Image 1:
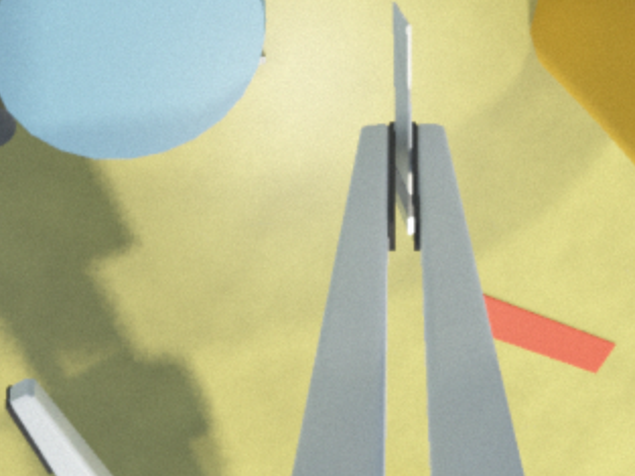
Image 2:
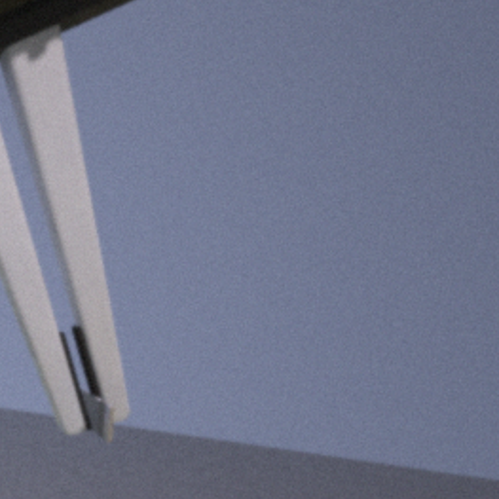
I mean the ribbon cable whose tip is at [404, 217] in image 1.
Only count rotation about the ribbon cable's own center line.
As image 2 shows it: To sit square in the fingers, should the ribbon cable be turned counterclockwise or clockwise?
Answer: counterclockwise

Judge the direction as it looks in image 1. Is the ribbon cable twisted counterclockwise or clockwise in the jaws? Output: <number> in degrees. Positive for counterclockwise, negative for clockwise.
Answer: 17

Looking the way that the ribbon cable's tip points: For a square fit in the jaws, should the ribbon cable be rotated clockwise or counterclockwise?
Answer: clockwise
